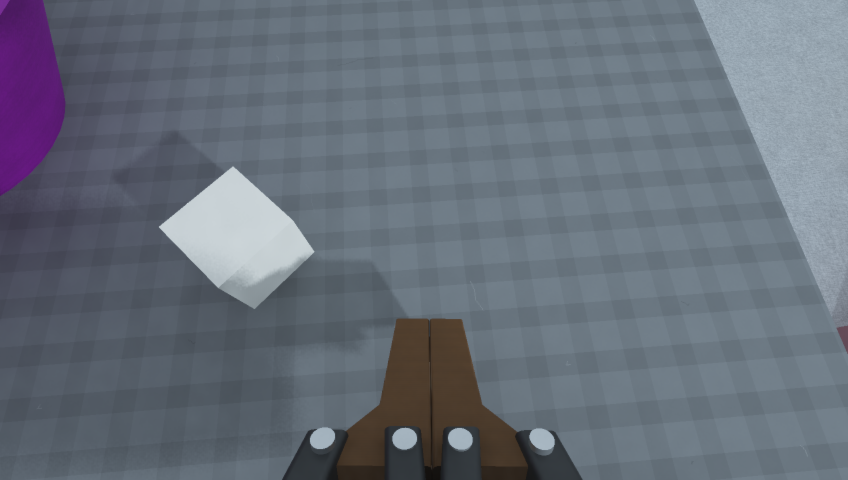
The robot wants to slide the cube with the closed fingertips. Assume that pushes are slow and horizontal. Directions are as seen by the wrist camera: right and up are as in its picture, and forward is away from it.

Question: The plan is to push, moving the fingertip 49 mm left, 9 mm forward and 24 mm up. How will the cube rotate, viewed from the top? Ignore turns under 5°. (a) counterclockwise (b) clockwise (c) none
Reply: c
